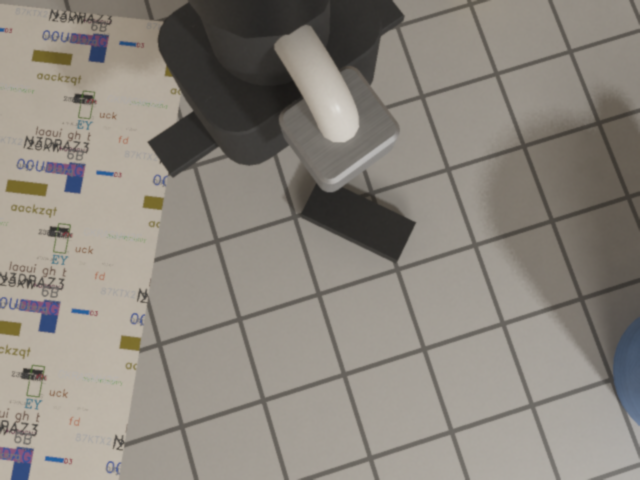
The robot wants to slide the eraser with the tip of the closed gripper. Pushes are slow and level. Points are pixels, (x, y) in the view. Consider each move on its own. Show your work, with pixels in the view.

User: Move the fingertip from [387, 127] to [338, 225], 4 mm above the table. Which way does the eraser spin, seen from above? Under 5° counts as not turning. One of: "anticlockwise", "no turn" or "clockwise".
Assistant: Center of mass: [358, 220]
Looking along the push, its line passes 8 mm right of the center of mass.
Pushing on the right turns it counterclockwise.
Answer: anticlockwise

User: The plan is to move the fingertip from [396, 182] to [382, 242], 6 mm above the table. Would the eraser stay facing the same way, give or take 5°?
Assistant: Center of mass: [358, 220]
Looking along the push, its line passes 15 mm left of the center of mass.
Pushing on the left turns it clockwise.
Answer: No

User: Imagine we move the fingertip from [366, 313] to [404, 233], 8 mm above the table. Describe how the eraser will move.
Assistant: Center of mass: [358, 220]
Looking along the push, its line passes 25 mm right of the center of mass.
Pushing on the right turns it counterclockwise.
Answer: It slides, and turns counterclockwise by about 35° (seen from above).

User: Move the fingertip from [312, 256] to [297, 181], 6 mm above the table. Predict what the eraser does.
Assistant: Center of mass: [358, 220]
Looking along the push, its line passes 27 mm left of the center of mass.
Pushing on the left turns it clockwise.
Answer: It slides, and turns clockwise by about 25° (seen from above).

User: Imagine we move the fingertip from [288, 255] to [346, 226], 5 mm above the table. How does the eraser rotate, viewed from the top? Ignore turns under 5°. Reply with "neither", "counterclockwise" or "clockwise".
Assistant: Center of mass: [358, 220]
The line of the push goes through the center of mass.
The fingertip meets that side 37° from head-on, so it slides along it, and the force ends up left of the center of mass.
That turns it clockwise.
Answer: clockwise

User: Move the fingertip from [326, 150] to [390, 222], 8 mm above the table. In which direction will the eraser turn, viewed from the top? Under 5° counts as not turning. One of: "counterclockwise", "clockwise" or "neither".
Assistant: Center of mass: [358, 220]
Looking along the push, its line passes 12 mm left of the center of mass.
Pushing on the left turns it clockwise.
Answer: clockwise
